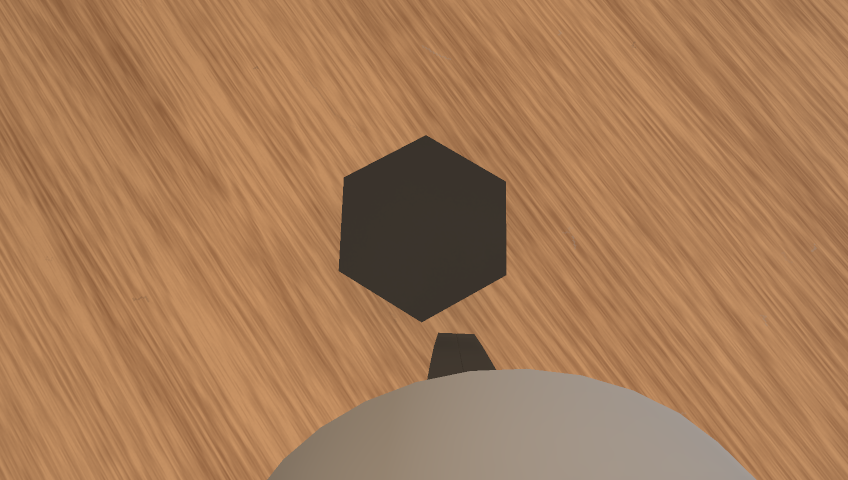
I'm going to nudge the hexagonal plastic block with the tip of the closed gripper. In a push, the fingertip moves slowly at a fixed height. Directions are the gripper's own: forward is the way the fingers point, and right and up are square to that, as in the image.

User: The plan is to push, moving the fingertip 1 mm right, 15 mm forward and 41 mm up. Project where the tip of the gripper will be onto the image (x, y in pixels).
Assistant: (462, 215)

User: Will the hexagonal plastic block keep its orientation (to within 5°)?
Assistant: No

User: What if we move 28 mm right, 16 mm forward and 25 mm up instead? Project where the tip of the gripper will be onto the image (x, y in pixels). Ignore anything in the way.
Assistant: (532, 261)
